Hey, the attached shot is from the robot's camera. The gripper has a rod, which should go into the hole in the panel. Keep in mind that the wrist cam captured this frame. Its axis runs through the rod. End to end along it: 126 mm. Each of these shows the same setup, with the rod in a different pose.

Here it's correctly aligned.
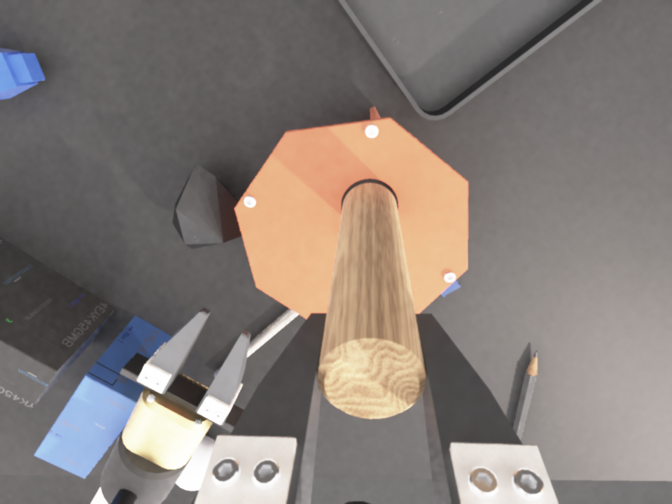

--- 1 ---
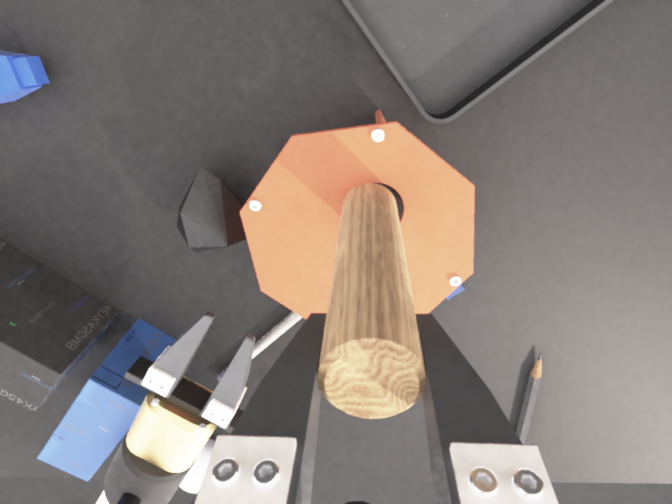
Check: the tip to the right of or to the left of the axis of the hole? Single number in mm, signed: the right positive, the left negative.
-3

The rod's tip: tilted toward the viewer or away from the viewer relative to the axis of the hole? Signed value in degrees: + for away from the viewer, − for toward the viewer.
0

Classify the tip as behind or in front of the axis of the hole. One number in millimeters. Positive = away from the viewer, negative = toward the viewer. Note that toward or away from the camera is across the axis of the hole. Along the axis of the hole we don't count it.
-2

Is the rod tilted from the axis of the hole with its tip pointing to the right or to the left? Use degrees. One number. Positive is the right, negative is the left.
0
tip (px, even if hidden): (369, 207)
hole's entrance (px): (375, 210)
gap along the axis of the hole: 0 mm

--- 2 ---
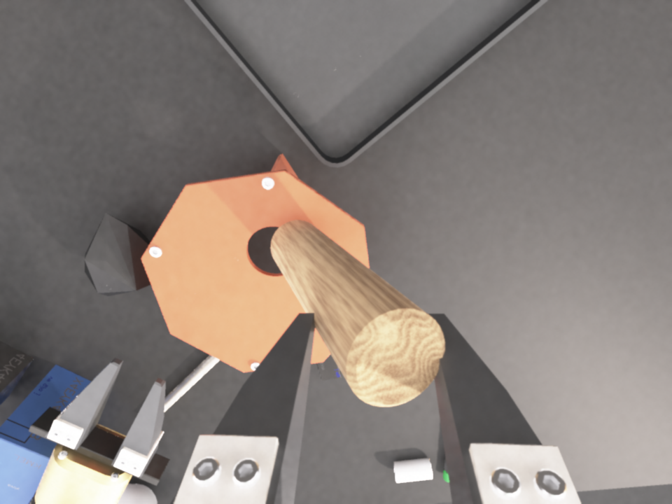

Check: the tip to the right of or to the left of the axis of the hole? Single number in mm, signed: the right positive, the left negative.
+11

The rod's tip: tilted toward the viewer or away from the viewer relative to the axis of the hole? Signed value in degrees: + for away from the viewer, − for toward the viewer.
+13

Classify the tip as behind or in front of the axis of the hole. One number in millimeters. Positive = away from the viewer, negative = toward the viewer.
-9

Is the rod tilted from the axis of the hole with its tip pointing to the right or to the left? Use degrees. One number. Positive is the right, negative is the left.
-14
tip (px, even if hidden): (296, 245)
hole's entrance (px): (274, 252)
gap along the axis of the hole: 4 mm
